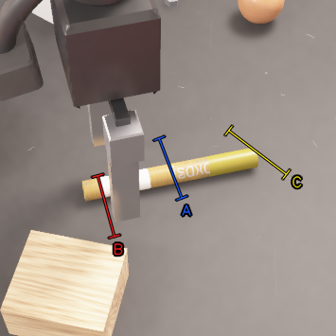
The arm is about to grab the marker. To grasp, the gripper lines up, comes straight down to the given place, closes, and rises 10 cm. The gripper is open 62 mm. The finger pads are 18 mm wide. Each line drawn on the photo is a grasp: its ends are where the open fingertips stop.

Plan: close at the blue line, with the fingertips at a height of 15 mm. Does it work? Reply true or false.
false
